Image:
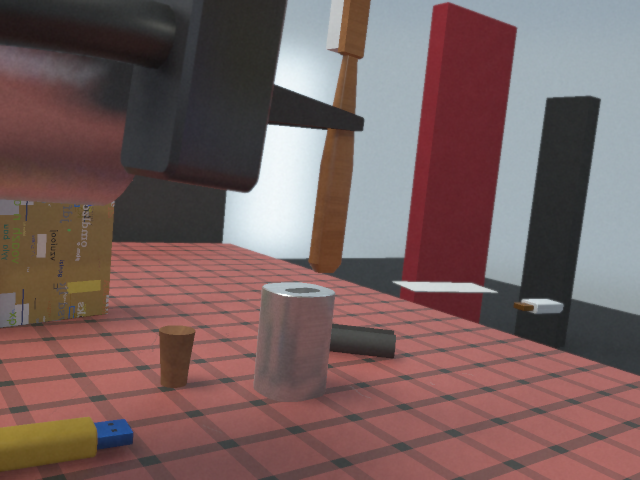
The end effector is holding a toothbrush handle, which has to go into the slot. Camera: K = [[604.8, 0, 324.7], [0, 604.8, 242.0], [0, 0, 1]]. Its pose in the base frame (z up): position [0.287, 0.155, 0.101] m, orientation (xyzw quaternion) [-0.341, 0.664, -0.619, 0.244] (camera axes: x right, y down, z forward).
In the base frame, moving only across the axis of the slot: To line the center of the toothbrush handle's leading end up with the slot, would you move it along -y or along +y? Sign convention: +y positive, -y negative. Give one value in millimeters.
-3.0
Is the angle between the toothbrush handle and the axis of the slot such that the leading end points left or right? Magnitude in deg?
1° left
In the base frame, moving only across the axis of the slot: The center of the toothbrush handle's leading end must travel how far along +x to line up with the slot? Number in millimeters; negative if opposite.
+16.4
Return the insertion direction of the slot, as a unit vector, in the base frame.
[0.00, 0.00, -1.00]
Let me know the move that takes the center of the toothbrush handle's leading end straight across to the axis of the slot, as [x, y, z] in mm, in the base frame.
[16.4, -3.0, 0.0]
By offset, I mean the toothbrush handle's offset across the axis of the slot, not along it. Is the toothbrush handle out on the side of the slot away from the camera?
No
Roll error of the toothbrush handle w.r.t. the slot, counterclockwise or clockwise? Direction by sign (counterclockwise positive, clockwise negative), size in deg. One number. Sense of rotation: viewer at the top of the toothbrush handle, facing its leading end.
0
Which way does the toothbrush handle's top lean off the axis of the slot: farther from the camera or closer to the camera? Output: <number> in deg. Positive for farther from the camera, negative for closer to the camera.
0
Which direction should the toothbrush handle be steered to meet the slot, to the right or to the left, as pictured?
It should be steered to the left.
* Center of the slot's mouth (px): (302, 290)
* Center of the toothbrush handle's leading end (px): (323, 272)
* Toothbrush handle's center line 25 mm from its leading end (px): (331, 214)
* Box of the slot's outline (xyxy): [284, 287, 320, 293]
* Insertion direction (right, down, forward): [-0.10, 0.99, 0.11]
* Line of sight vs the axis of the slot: 79°
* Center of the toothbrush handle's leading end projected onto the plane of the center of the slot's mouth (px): (321, 298)
